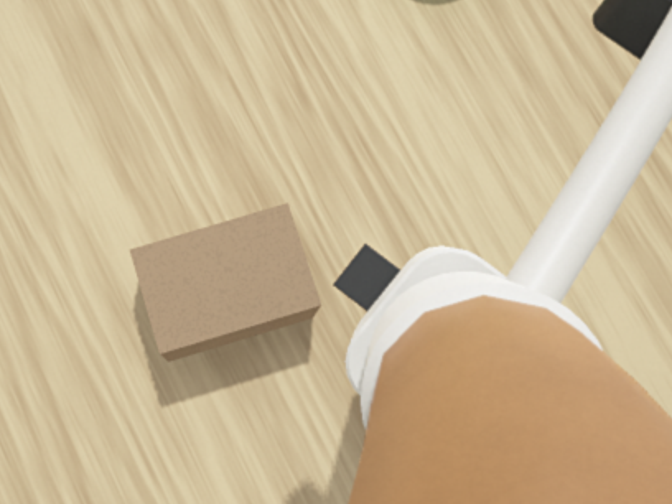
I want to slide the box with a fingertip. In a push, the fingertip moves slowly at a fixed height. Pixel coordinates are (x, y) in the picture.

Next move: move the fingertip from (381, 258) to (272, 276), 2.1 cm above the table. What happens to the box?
It slides along with almost no turn.

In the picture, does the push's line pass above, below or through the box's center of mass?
Through it

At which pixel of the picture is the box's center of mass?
(225, 285)

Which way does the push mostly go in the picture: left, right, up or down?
left
